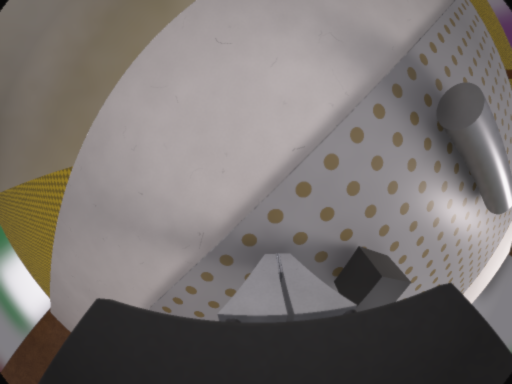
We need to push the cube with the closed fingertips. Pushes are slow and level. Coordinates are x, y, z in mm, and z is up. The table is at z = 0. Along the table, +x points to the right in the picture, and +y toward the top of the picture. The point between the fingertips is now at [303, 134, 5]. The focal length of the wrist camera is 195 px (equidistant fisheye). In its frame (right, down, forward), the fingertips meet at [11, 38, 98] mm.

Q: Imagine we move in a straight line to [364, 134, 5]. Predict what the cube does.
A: It slides, and turns clockwise by about 50° (seen from above).

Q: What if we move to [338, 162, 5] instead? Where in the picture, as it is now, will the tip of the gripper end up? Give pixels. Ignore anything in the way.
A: [348, 214]

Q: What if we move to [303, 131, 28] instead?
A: [280, 299]

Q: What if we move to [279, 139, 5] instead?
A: [231, 255]

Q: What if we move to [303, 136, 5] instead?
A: [277, 261]
